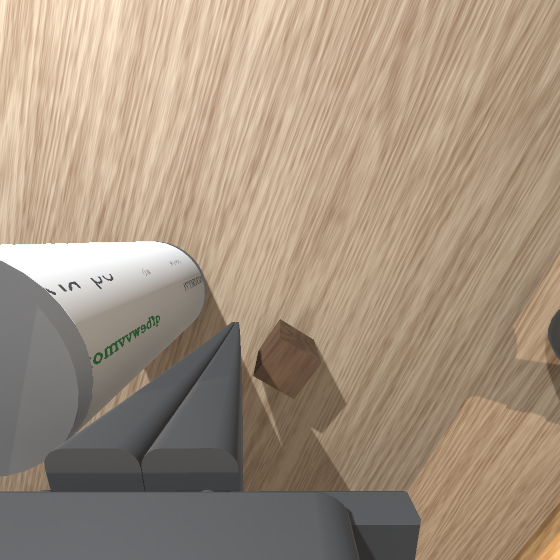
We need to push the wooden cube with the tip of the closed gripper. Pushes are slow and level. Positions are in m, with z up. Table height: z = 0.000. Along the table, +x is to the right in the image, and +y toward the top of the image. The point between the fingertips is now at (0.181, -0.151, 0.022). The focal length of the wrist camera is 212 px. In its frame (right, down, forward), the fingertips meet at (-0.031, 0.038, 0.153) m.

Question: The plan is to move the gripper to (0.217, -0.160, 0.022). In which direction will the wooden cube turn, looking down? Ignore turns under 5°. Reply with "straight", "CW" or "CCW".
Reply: CW
